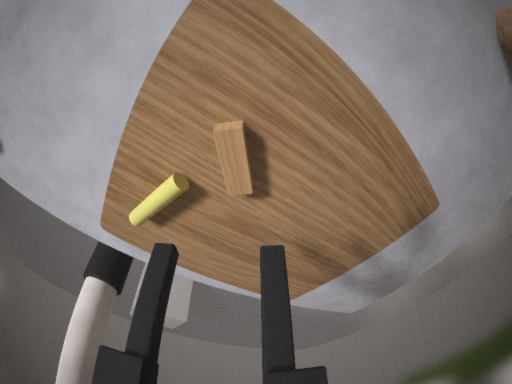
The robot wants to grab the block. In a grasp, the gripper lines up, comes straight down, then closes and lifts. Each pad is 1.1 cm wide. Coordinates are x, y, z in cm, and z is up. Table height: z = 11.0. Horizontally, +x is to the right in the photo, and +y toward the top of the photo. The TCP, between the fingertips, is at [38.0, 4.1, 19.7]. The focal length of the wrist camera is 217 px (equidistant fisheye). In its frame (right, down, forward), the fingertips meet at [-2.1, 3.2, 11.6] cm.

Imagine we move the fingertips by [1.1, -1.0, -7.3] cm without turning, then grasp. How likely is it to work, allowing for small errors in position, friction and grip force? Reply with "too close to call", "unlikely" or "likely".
unlikely
